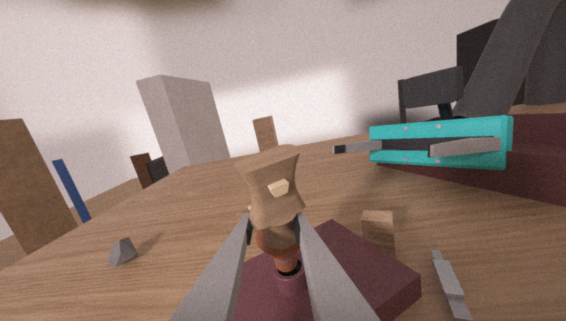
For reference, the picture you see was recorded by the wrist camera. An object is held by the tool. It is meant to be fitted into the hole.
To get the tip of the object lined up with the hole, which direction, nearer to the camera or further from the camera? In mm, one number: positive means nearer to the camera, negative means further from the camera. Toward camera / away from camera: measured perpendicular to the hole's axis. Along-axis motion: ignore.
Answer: -1.0

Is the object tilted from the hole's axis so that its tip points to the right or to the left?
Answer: Left

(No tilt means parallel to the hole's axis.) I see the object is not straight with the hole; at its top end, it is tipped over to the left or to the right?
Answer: It is tipped to the right.

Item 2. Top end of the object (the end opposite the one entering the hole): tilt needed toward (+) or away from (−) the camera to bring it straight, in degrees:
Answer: -14.1°
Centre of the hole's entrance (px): (289, 266)
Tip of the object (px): (286, 262)
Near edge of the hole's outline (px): (291, 275)
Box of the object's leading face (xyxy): [275, 253, 296, 272]
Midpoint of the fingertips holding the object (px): (273, 218)
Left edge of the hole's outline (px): (277, 270)
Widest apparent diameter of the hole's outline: 25 px
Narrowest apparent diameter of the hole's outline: 18 px
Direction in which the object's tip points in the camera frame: [0.12, 0.87, 0.48]
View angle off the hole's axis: 49.2°
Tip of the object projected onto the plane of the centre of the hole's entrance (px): (287, 268)
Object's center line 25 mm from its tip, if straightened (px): (277, 227)
